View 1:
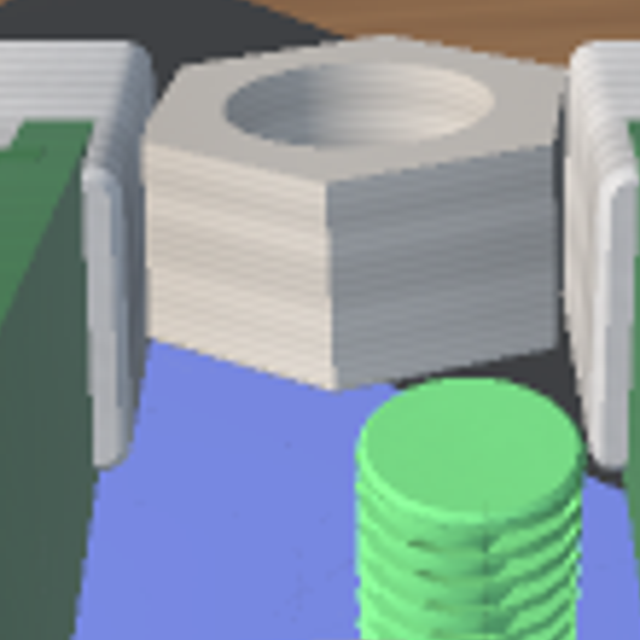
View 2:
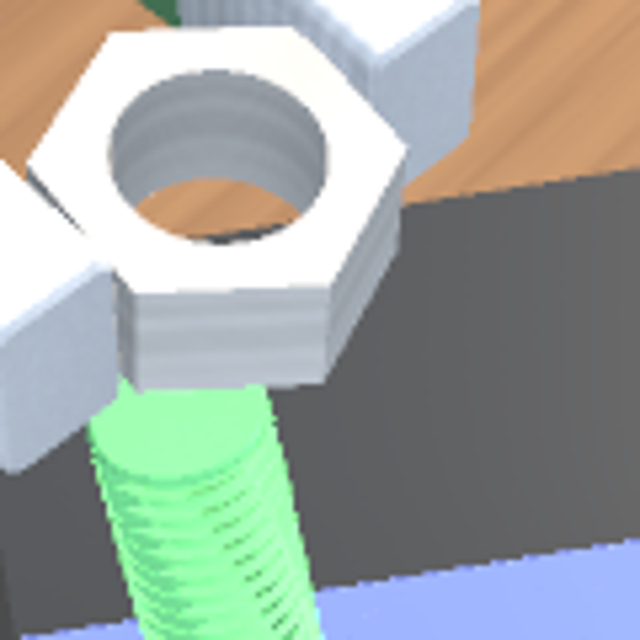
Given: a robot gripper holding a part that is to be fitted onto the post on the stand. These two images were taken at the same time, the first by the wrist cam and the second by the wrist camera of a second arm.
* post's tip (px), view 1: (471, 443)
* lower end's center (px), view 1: (365, 301)
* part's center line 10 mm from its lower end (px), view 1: (358, 106)
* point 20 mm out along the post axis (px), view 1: (479, 109)
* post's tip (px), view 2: (176, 412)
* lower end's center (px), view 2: (216, 261)
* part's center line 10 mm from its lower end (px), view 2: (218, 157)
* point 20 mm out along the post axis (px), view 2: (117, 176)
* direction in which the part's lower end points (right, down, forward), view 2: [-0.10, 0.49, 0.87]
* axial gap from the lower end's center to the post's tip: 9.0 mm
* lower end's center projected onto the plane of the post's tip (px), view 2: (239, 364)
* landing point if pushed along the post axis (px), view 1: (366, 444)
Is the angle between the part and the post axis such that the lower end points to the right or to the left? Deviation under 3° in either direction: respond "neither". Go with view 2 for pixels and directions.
left
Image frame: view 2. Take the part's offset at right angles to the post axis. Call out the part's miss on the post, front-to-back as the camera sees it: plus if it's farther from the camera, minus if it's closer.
+2.9 mm
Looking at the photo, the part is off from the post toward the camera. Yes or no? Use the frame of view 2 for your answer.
No
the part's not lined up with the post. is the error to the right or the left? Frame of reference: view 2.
to the right
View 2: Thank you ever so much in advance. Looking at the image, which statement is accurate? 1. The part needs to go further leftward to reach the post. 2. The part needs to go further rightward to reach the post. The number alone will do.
1
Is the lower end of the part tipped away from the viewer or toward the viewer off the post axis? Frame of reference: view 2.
away
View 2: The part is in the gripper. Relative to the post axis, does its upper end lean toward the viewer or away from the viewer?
toward
